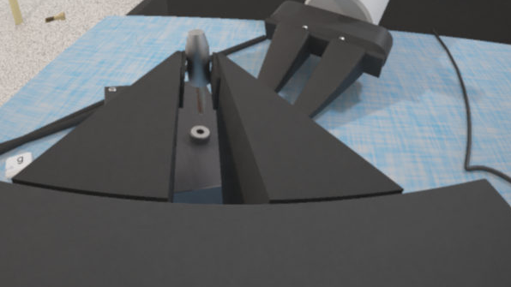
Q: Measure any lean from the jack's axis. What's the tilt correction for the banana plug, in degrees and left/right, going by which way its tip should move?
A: 7.9° left
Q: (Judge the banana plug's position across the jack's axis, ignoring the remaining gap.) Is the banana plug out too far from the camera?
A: Yes
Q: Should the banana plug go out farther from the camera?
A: No
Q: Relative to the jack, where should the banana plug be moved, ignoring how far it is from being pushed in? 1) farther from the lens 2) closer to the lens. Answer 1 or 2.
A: 2
